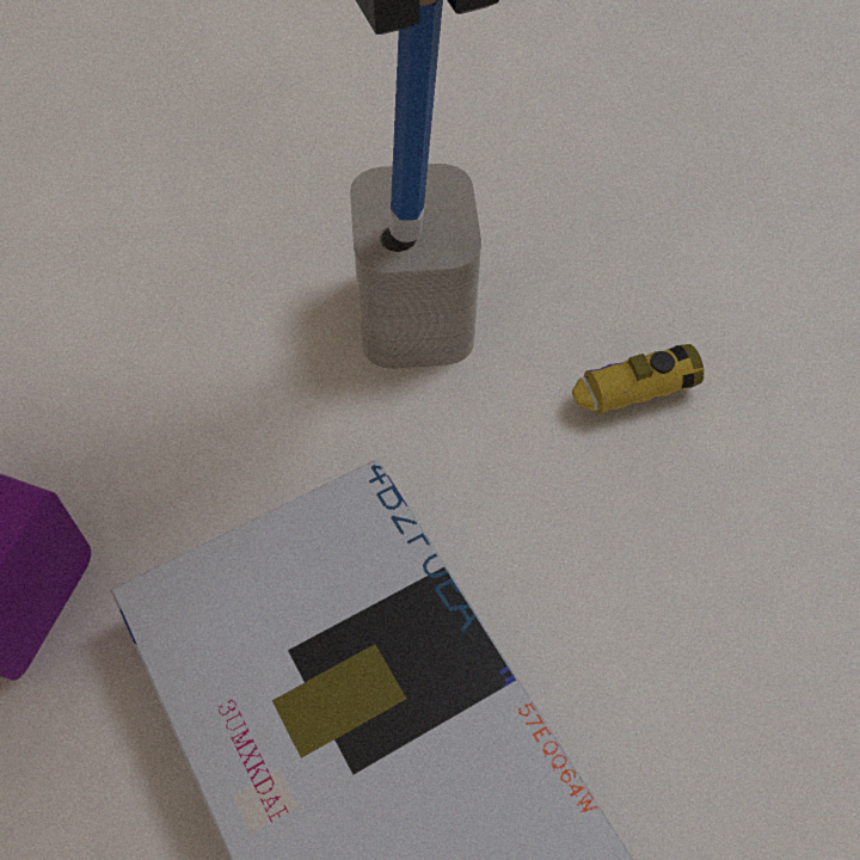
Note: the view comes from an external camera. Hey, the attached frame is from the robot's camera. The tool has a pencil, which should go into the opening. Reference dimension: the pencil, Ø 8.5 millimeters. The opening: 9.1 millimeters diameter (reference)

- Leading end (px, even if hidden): [405, 230]
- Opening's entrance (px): [398, 237]
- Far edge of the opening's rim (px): [397, 224]
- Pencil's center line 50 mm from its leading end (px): [415, 94]
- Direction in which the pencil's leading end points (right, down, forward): [-0.06, 0.41, 0.91]
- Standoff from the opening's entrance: 1 mm
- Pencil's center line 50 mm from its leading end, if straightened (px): [402, 73]
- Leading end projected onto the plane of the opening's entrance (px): [405, 232]
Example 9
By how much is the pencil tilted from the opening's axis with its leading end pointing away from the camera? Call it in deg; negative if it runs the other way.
7
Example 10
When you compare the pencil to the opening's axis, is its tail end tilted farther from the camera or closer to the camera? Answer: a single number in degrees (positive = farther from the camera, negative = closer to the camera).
-7
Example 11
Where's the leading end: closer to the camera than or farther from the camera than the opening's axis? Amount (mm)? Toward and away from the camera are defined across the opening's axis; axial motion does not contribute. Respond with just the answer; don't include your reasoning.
Farther, 2 mm
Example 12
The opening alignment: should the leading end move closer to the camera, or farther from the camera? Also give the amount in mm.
Closer, 2 mm
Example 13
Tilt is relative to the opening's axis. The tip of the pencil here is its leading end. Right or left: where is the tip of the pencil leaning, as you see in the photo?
left
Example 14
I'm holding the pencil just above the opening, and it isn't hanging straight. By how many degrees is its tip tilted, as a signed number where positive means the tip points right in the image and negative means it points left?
-3°
